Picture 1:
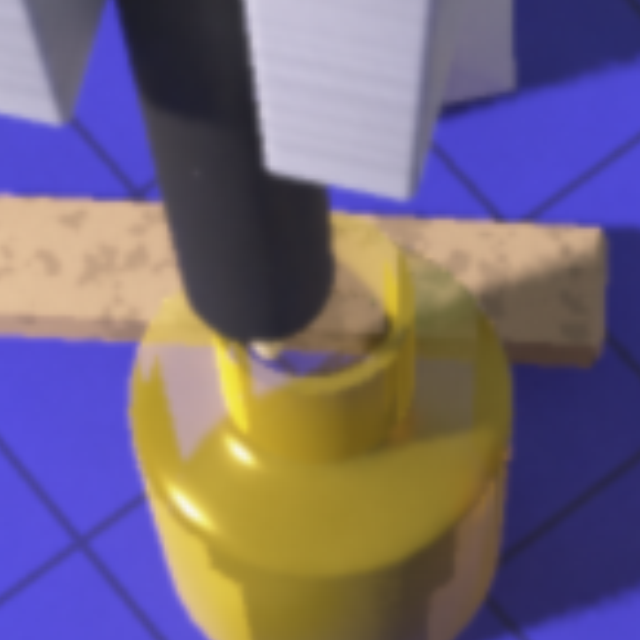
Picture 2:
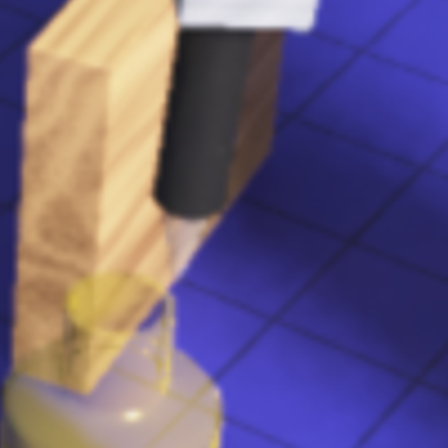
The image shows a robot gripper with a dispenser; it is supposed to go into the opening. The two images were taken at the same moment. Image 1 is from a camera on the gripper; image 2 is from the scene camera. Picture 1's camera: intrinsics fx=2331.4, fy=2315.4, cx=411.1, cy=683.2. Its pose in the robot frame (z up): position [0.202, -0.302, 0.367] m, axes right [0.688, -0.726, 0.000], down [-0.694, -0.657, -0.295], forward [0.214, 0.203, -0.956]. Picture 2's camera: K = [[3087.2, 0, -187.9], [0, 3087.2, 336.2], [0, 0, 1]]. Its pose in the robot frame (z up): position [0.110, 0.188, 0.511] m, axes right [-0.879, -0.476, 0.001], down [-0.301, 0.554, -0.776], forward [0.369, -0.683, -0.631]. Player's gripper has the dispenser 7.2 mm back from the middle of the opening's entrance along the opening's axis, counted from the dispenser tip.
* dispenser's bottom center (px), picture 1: (270, 350)
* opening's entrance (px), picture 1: (311, 299)
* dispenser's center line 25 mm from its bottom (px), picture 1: (252, 235)
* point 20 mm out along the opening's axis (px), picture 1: (302, 197)
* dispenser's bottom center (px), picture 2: (175, 276)
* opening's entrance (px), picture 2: (120, 304)
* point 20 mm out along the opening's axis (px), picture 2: (127, 216)
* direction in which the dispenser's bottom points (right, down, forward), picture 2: [-0.06, 0.78, 0.62]
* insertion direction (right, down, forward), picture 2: [0.00, 0.78, 0.63]
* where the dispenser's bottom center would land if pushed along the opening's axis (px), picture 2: (172, 308)
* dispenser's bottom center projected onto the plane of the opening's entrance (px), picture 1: (274, 382)
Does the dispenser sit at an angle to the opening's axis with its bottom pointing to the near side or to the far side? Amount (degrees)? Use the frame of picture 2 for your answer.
1° to the near side
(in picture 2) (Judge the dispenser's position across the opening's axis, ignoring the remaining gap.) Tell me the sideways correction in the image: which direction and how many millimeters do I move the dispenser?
Left, 9.5 mm
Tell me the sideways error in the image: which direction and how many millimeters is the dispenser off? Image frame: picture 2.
Right, 9.5 mm
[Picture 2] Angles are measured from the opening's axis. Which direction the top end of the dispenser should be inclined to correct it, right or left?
It should be inclined to the left.
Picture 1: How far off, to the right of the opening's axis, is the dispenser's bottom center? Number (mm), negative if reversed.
-4.5
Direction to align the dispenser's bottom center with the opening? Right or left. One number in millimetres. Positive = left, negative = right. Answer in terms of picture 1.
-4.5
